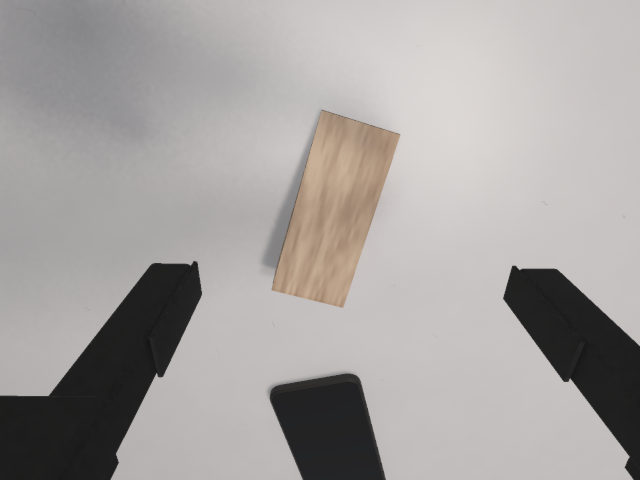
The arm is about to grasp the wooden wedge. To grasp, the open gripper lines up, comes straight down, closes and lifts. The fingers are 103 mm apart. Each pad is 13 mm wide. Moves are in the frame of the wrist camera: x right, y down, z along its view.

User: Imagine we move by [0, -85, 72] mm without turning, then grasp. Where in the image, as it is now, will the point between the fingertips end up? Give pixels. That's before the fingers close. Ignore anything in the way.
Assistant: [341, 104]

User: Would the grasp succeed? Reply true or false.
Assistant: false

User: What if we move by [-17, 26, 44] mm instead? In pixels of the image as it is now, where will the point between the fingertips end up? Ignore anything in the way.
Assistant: [306, 327]

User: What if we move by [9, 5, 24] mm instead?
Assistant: [370, 285]

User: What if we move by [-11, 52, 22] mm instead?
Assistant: [320, 406]

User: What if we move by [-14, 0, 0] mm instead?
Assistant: [311, 280]
